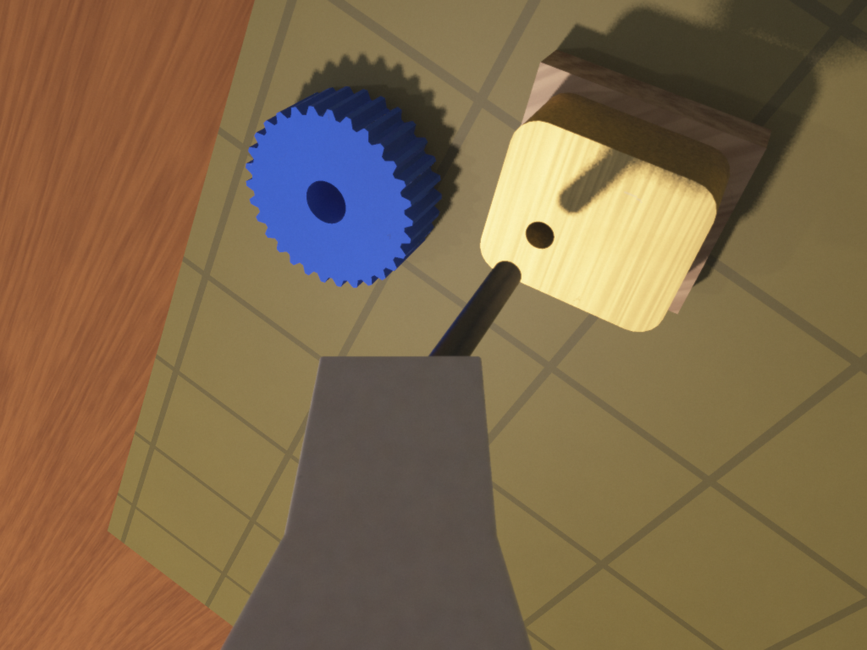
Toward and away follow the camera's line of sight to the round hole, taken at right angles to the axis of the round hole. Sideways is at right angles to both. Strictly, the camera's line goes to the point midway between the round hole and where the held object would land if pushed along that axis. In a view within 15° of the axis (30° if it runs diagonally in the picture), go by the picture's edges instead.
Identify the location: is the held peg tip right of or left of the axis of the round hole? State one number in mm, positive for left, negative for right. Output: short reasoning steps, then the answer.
Tip at [508, 272], round hole at [539, 235]
Gap along the axis ≈ 15.7 mm
Pushed straight in, it lands at [537, 234]
Its miss has a component of 2.5 px left
Scale that way ≈ 5.24 px/mm
Offset = 2.5 / 5.24 = 0.5 mm
=> 0.5
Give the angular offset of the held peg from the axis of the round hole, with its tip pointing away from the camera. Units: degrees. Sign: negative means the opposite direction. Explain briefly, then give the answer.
If it were straight, the held peg would be seen about 35° from end-on
It's seen about 38° from end-on
Its rear end leans 38 - 35 = 3° away from the camera, so its tip points towards the camera
=> -3
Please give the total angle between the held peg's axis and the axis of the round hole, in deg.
3
